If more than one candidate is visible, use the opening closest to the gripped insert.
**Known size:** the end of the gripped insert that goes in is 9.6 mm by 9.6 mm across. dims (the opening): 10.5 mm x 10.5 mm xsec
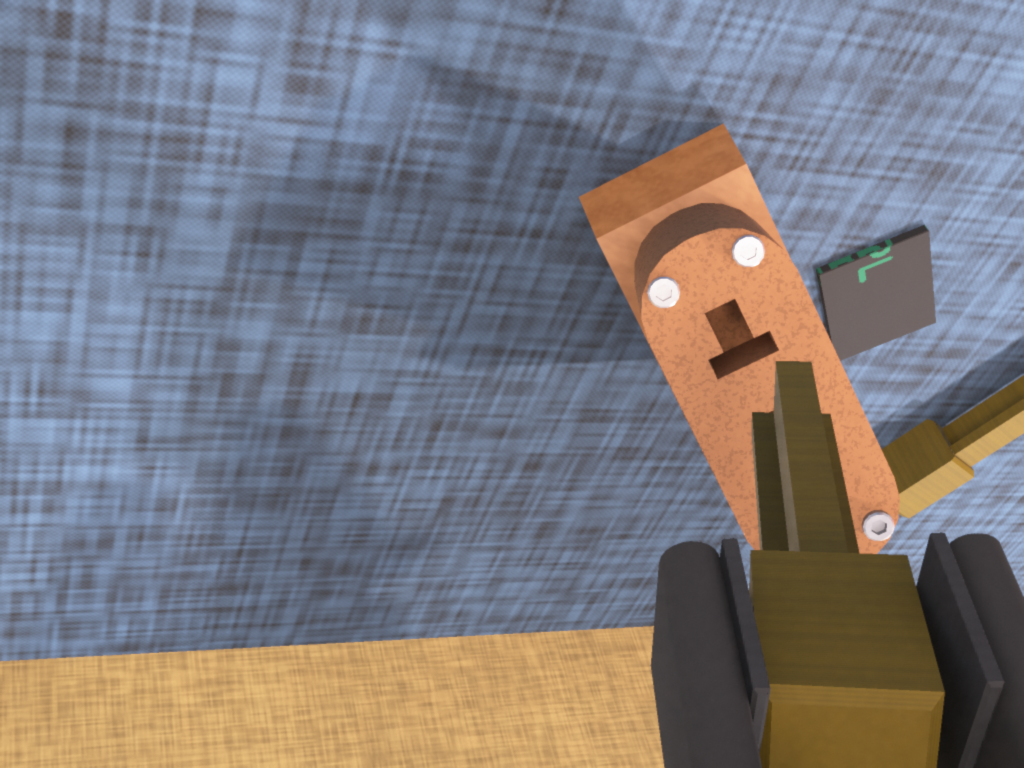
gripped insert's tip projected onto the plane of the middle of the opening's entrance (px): [751, 328]
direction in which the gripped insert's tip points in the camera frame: [0.13, -0.40, 0.91]

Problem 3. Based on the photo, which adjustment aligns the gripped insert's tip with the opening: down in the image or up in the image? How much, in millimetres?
down, 1.2 mm
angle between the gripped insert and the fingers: 18 degrees

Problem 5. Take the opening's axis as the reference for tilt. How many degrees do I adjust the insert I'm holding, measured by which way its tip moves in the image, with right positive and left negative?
-5°
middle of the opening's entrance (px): [734, 335]

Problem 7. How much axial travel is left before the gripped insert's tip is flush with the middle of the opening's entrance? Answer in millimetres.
Hard to tell from nearly end-on: probably 33 to 54 mm. A look from the side would settle it.
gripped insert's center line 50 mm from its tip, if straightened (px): [879, 547]

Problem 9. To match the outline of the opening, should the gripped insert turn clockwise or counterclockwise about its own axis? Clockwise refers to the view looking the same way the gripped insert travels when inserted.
counterclockwise

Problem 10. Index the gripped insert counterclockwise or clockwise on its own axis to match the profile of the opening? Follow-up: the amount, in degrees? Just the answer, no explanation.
counterclockwise, 26 degrees
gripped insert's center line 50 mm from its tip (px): [825, 625]
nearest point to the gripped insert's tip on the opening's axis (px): [769, 406]

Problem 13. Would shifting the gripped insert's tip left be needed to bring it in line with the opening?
yes
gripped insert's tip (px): [791, 396]

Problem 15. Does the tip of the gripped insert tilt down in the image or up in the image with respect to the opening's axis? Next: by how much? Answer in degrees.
up, 9 degrees

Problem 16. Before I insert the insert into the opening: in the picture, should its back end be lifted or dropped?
Lifted
